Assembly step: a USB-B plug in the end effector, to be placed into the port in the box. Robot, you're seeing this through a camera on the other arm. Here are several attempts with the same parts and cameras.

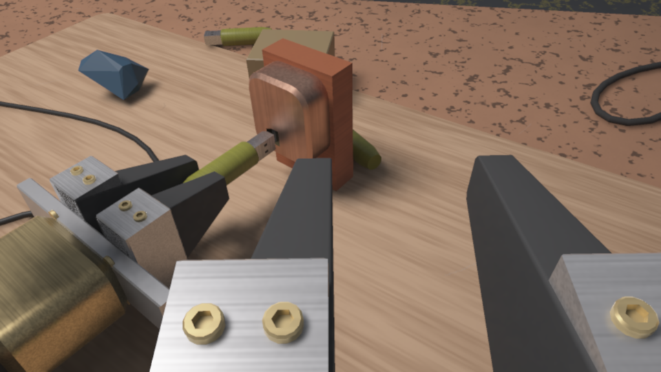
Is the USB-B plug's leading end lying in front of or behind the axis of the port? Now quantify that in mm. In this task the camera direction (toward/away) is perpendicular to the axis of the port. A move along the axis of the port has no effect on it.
0.0 mm

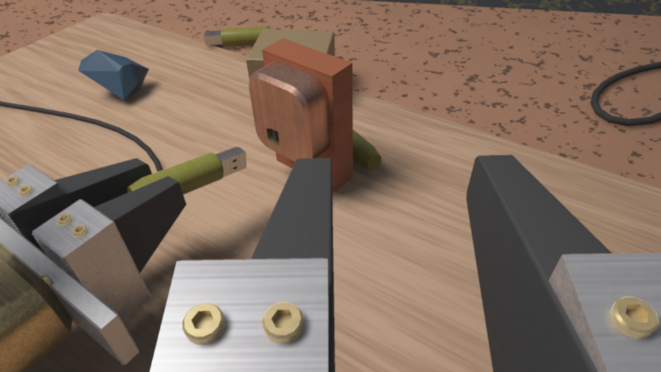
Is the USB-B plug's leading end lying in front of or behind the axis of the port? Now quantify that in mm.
In front, 4.0 mm

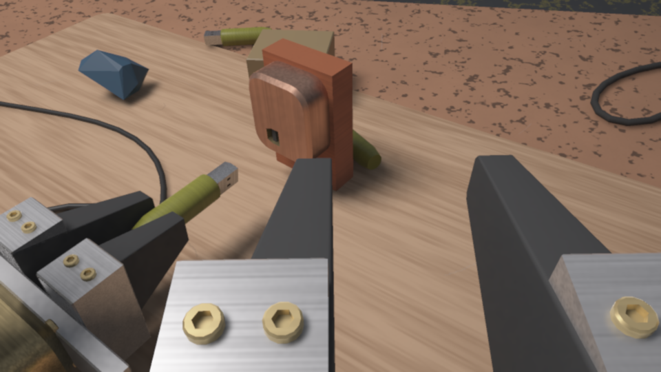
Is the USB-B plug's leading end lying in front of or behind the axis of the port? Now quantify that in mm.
In front, 2.0 mm

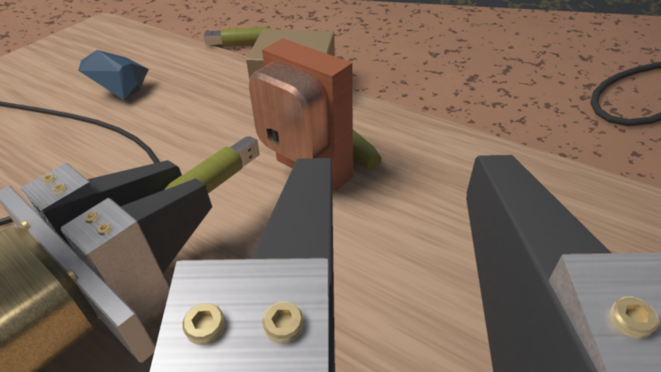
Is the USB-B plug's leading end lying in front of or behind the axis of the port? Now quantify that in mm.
In front, 2.1 mm

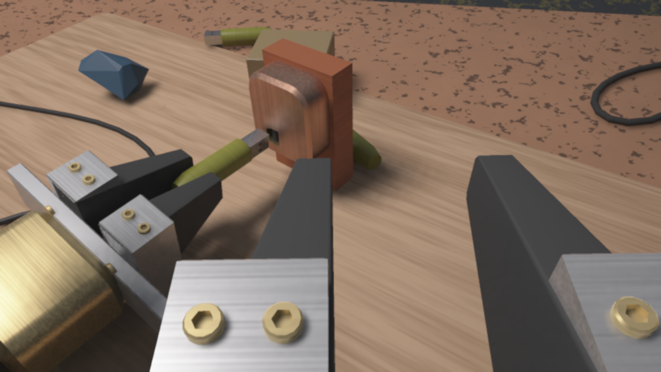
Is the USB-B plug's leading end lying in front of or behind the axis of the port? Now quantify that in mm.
Behind, 3.4 mm

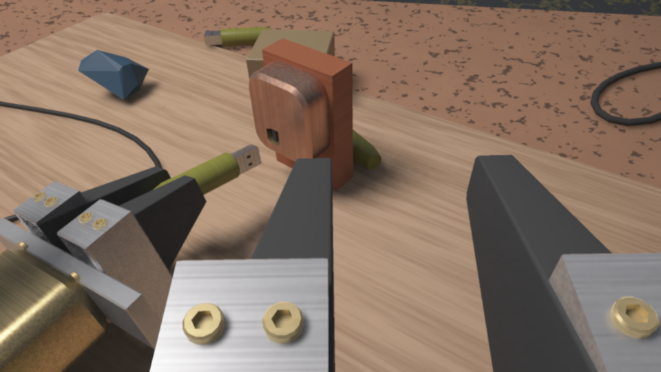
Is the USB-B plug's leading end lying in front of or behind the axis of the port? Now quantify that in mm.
In front, 3.5 mm

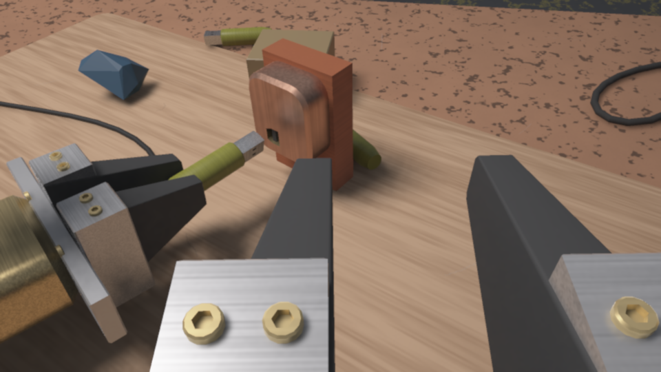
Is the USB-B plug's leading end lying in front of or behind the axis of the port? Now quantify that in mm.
In front, 2.4 mm

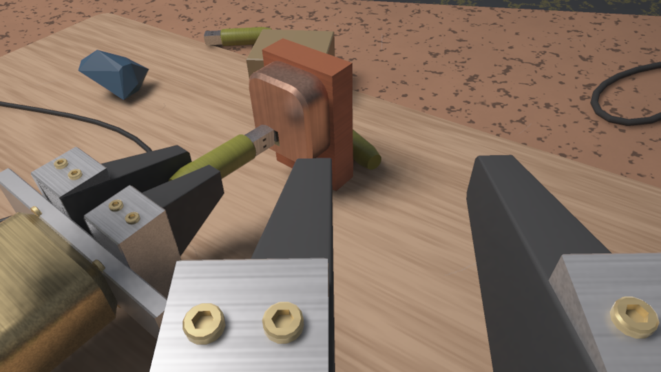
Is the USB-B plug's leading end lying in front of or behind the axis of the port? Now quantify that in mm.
In front, 10.0 mm
